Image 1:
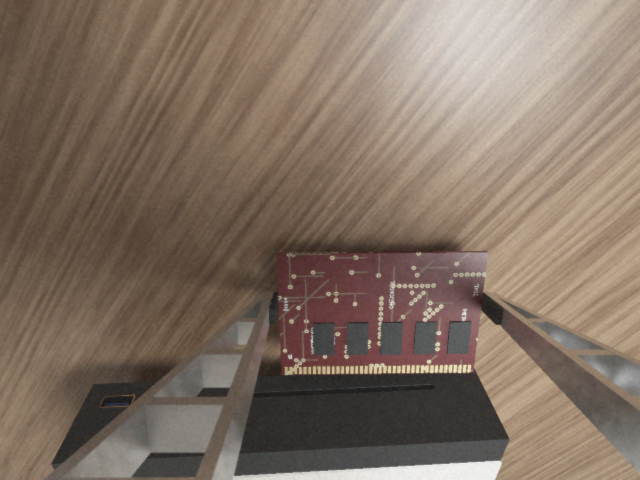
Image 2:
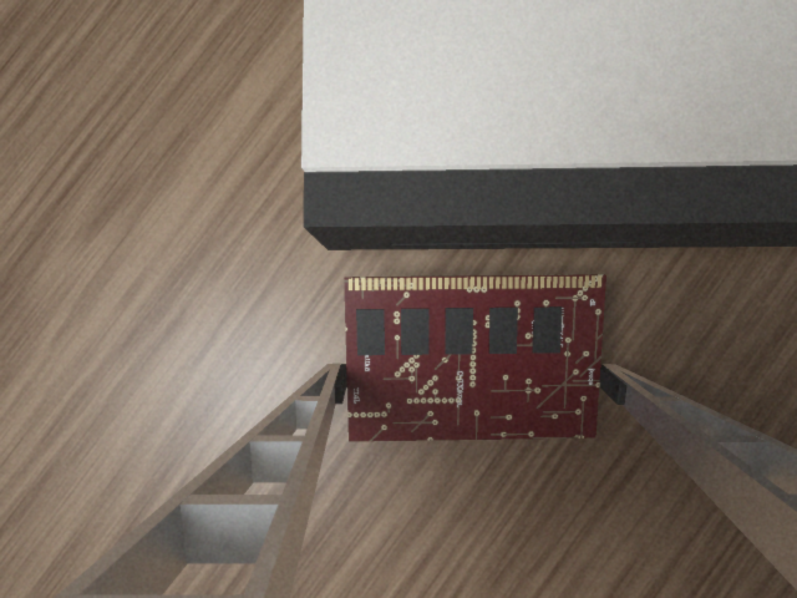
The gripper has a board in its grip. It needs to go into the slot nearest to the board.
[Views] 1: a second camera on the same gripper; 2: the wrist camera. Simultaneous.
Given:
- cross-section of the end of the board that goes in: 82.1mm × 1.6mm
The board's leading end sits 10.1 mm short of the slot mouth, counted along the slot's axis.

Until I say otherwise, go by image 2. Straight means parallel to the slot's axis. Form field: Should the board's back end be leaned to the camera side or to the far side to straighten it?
The back end should be leaned 13.9° to the camera side.
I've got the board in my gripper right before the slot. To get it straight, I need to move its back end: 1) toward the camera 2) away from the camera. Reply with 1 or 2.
1
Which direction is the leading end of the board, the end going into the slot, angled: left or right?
right
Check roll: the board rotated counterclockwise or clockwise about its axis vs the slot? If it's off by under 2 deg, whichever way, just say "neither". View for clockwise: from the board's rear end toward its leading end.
clockwise
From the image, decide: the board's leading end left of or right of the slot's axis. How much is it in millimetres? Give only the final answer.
left, 14.9 mm
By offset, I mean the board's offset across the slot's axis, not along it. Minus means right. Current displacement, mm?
14.9 mm
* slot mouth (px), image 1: (341, 390)
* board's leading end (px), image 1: (377, 372)
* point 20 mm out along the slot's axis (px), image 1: (343, 358)
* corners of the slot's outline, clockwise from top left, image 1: (249, 392), (430, 384), (432, 388), (249, 397)
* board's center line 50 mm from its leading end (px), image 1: (381, 263)
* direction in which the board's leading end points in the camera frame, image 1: [0.01, 0.96, 0.29]
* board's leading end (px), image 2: (475, 275)
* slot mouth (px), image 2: (523, 243)
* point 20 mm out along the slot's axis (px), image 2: (524, 307)
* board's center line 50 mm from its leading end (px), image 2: (472, 425)
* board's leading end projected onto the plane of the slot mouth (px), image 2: (474, 243)
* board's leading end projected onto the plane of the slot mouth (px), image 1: (375, 388)
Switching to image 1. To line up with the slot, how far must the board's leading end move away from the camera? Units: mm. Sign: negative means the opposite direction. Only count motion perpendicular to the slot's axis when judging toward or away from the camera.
-3.6
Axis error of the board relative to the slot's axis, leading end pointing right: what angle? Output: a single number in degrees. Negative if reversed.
2.9
